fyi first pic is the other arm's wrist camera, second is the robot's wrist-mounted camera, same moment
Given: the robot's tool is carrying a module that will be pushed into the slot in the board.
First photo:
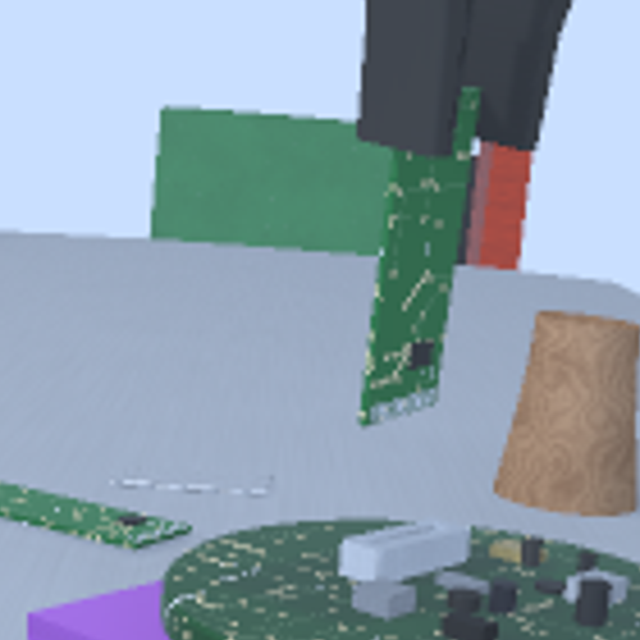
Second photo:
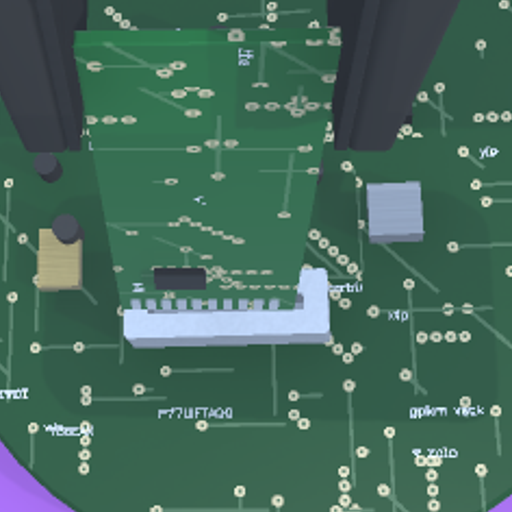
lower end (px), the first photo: (397, 415)
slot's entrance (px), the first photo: (408, 533)
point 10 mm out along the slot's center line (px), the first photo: (413, 485)
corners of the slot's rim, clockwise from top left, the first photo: (366, 540), (437, 524), (447, 527), (377, 543)
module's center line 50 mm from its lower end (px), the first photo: (431, 168)
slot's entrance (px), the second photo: (224, 303)
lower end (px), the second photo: (207, 304)
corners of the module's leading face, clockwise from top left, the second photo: (122, 298), (293, 299), (293, 310), (121, 309)
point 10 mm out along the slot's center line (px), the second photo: (217, 287)
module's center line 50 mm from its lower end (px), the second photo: (206, 123)
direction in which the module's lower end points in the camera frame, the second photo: [0.06, 0.44, 0.90]
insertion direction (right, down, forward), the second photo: [0.18, 0.33, 0.93]
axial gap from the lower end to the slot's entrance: 23.1 mm
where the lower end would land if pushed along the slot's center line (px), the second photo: (225, 340)
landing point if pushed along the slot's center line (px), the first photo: (385, 527)
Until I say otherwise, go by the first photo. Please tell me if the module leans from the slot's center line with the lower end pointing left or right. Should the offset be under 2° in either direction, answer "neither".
neither
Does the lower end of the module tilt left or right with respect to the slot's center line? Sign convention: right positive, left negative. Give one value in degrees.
-1
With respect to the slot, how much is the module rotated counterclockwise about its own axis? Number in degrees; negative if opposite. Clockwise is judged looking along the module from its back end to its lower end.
0
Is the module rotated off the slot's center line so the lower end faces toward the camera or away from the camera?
away
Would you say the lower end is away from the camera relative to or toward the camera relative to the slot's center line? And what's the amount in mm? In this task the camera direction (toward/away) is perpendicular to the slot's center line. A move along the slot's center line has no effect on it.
away, 3.3 mm
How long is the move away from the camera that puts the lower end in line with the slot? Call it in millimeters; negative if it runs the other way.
-3.3
